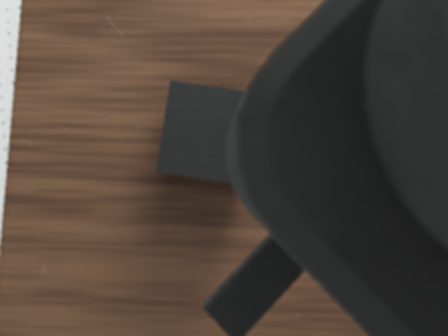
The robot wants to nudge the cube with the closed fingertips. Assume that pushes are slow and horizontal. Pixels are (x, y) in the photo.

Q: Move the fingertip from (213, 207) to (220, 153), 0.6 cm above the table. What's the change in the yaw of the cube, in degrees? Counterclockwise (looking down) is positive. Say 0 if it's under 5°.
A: 21
